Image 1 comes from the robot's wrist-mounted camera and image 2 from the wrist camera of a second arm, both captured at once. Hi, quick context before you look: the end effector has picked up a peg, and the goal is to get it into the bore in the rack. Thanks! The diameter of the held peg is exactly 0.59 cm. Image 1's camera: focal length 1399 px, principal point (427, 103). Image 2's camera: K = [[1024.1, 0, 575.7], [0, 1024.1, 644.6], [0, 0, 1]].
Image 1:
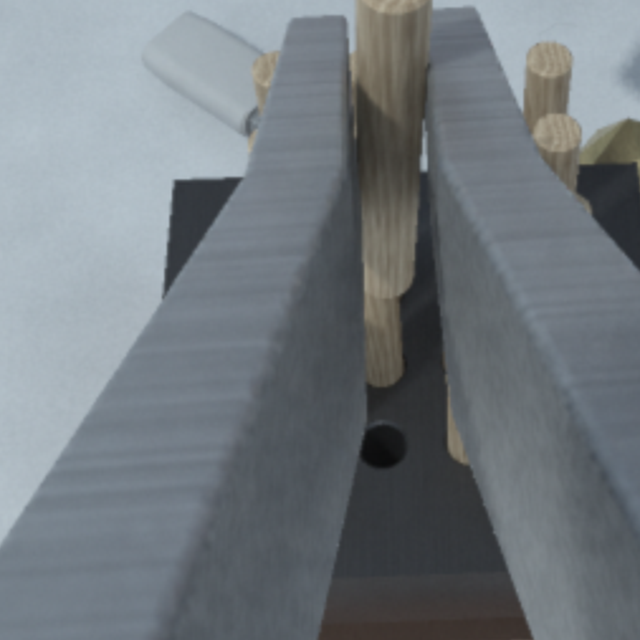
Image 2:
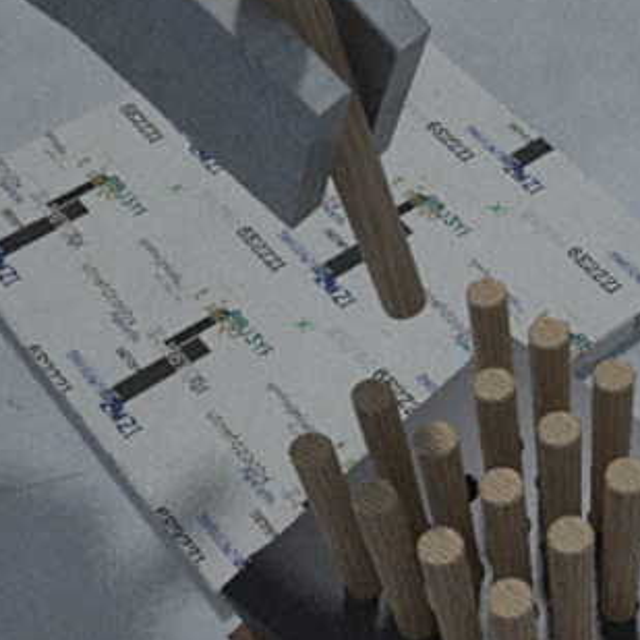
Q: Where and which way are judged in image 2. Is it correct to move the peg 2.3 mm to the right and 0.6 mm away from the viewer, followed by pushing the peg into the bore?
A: Not yet. Swing the peg's rear end 6° to the right and 3° toward the viewer, pivoting on its tip. Then make that move, and guide it straight in.
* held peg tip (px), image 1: (385, 274)
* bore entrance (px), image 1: (382, 444)
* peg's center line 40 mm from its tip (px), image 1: (391, 67)
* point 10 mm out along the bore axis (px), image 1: (379, 411)
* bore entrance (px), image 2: (459, 489)
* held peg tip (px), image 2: (405, 304)
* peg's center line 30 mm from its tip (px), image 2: (327, 92)
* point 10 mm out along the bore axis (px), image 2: (452, 455)
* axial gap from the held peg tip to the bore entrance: 44.9 mm
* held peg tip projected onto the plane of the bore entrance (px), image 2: (446, 495)
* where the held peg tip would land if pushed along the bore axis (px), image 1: (399, 450)

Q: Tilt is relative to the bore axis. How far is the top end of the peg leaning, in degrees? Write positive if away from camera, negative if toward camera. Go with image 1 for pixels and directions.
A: -6°
